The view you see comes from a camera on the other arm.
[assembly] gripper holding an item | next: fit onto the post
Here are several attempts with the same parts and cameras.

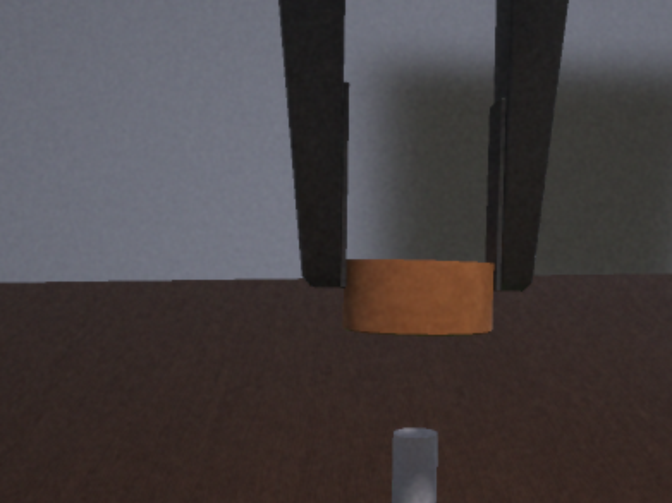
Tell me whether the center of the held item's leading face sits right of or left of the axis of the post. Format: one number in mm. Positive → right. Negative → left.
0.0

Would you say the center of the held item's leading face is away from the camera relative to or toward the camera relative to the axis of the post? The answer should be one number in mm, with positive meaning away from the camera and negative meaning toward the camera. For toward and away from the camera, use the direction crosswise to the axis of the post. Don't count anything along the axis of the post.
0.0

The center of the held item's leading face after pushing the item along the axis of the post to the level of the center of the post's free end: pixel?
(415, 432)

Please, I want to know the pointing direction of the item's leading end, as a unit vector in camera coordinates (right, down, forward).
[-0.03, 1.00, 0.06]

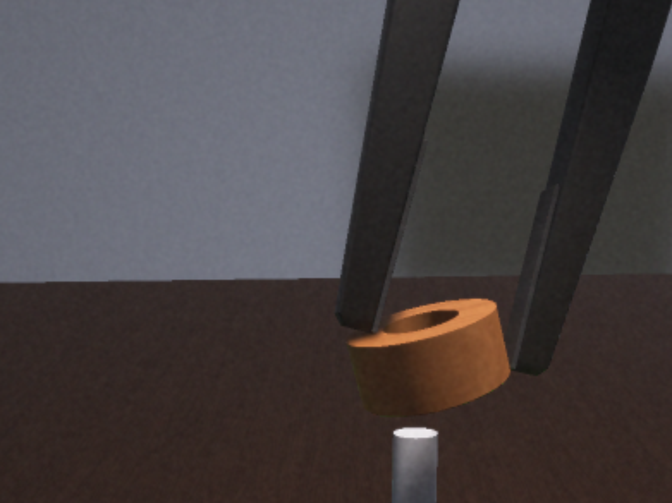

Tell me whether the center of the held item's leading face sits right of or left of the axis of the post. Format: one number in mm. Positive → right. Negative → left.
3.3

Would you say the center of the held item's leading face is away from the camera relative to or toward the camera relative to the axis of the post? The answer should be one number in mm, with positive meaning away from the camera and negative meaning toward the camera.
-2.5

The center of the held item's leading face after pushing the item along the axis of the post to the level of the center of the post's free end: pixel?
(435, 436)

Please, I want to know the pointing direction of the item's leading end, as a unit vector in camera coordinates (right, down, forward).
[0.22, 0.95, 0.22]

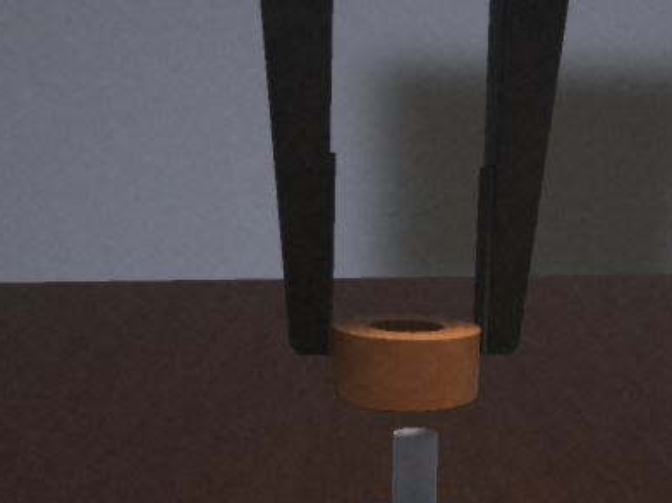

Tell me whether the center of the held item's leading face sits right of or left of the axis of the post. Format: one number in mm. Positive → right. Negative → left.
-2.0

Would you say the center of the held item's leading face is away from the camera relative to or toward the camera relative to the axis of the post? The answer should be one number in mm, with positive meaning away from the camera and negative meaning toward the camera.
1.0

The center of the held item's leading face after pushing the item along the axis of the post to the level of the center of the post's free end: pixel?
(403, 431)

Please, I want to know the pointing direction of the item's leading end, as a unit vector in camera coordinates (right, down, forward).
[-0.04, 0.99, 0.15]

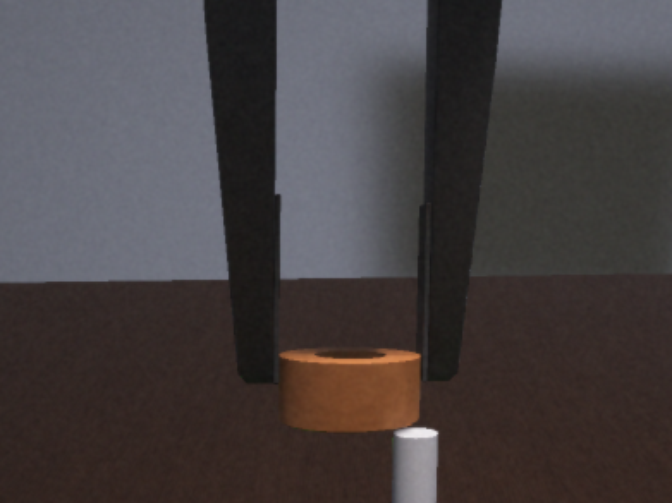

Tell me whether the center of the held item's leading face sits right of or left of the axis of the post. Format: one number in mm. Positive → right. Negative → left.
-11.1

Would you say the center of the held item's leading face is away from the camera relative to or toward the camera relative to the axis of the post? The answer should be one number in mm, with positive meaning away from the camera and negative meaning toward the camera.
7.8

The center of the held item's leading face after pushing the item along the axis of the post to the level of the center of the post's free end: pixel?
(349, 422)

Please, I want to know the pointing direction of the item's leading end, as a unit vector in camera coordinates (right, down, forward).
[-0.03, 1.00, 0.06]
